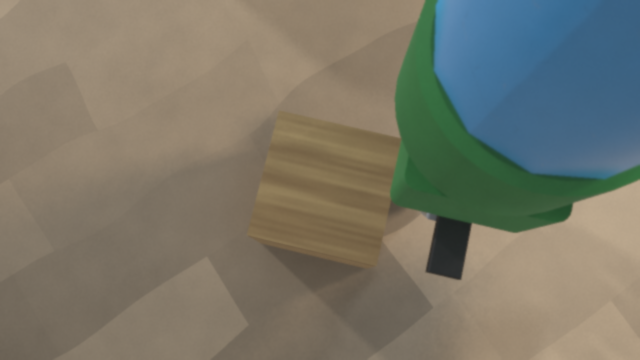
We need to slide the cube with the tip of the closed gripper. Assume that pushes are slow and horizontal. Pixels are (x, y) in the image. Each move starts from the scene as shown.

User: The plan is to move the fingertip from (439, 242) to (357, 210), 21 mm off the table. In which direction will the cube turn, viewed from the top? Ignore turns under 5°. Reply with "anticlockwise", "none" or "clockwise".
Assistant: none

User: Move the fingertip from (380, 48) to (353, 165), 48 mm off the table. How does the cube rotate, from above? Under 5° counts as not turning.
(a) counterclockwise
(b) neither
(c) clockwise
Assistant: c

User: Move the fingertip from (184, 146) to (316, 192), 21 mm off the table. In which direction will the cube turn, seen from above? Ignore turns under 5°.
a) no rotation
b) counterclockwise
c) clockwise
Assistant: a
